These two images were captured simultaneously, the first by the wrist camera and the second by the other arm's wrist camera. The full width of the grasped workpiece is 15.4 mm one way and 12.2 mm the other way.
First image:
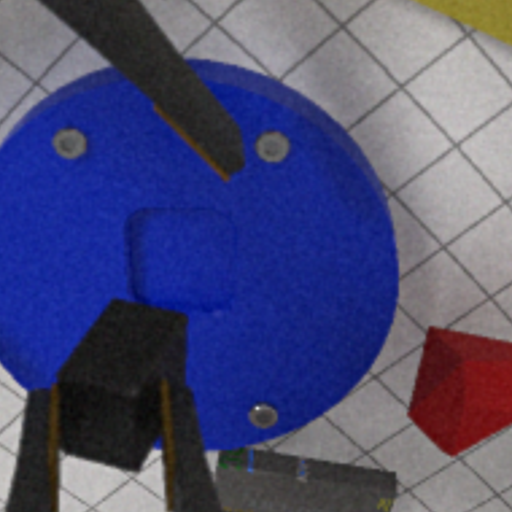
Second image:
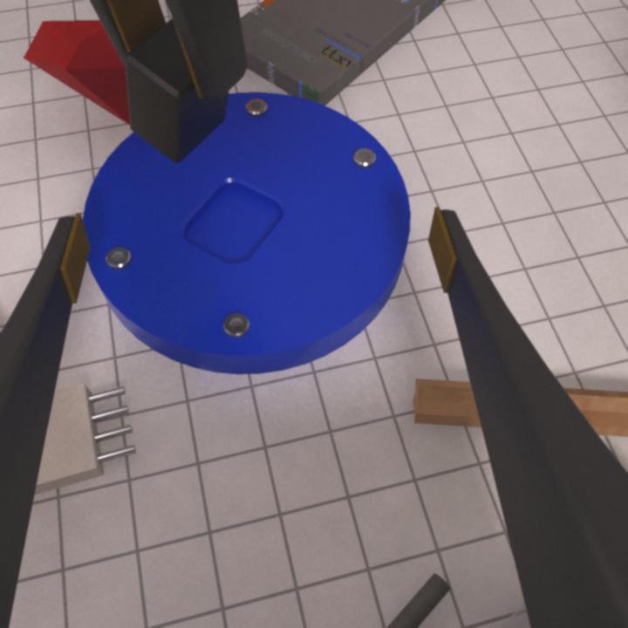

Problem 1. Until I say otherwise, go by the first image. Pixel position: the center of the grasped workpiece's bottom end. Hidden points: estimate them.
[150, 344]
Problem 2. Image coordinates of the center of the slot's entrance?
[180, 263]
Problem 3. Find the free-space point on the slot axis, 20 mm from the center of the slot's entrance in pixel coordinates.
[168, 320]
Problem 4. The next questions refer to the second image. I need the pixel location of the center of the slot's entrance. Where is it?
[233, 219]
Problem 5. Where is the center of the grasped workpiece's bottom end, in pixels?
[178, 125]
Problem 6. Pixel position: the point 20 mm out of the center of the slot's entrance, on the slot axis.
[225, 167]
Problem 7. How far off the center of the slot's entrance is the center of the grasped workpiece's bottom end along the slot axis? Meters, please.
0.0434 m
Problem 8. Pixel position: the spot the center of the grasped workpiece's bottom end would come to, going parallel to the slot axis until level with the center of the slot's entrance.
[207, 249]
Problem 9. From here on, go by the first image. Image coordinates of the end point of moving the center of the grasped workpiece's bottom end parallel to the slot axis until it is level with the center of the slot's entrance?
[179, 211]
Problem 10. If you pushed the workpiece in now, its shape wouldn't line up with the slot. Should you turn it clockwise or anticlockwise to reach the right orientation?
Turn it anticlockwise.
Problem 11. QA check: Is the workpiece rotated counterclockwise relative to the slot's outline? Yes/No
No
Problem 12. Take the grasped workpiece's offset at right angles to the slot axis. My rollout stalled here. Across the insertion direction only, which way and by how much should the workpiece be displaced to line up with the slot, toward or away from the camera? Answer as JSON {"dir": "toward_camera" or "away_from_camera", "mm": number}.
{"dir": "away_from_camera", "mm": 11.2}
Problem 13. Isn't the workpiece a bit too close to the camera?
Yes
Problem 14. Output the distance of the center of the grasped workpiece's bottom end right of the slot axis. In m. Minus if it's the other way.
-0.0022
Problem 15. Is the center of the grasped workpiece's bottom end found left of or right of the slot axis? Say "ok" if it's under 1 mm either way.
Left
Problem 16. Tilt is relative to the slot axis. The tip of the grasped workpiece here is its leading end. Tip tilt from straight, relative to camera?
3° toward the camera.
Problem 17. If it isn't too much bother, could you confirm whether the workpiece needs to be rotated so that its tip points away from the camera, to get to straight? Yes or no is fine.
Yes
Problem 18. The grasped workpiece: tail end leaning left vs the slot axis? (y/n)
Yes
